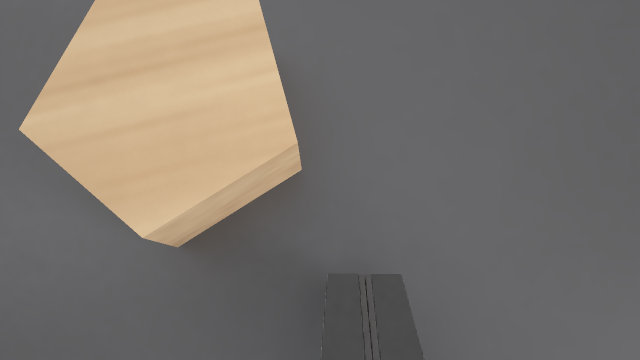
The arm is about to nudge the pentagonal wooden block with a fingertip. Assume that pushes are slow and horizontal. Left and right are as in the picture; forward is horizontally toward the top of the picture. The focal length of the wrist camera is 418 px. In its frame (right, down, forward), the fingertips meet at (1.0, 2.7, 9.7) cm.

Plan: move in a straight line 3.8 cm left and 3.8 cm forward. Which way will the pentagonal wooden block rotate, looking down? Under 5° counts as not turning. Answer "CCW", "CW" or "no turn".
no turn
